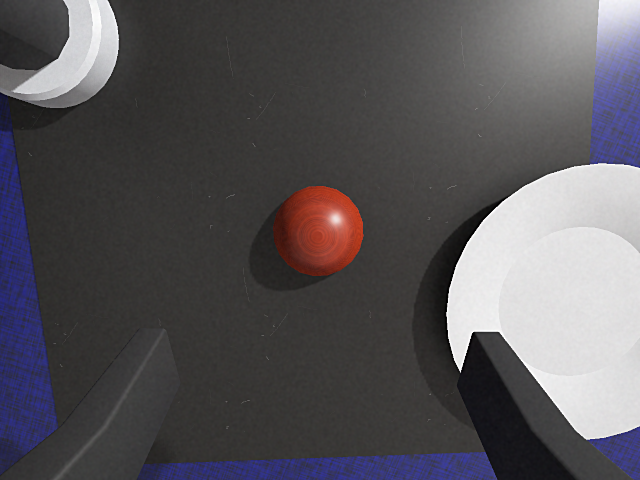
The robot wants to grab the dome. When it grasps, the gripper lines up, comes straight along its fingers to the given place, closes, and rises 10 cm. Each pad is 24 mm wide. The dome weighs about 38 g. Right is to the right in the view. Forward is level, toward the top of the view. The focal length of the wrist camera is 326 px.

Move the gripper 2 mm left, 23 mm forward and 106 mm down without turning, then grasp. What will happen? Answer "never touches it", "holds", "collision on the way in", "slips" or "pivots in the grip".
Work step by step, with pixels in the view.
Open fingertips: (244, 241) and (388, 242)
Their height above the table: 26 mm
Way in: clear.
The fingers overlap it by 5 mm from their tips.
They meet a corner or a slope.
That's too steep for friction to hold.
Answer: slips

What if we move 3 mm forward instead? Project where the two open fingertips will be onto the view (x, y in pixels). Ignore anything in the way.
(173, 349) and (464, 351)

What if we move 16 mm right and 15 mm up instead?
(211, 385) and (550, 388)

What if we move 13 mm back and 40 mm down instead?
(216, 342) and (422, 344)

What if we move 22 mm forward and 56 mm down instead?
(224, 255) and (414, 257)

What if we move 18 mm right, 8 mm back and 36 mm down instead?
(257, 334) and (470, 336)

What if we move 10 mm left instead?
(142, 358) and (431, 360)
